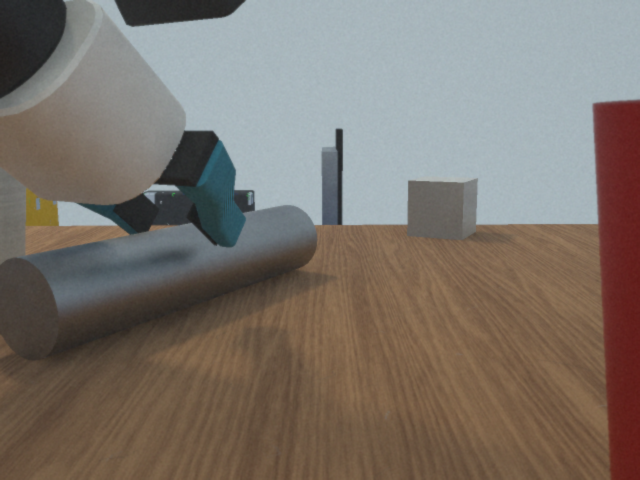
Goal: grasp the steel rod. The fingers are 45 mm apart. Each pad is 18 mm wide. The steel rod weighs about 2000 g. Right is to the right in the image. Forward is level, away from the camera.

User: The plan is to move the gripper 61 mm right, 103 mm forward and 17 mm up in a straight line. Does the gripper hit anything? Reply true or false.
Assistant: false
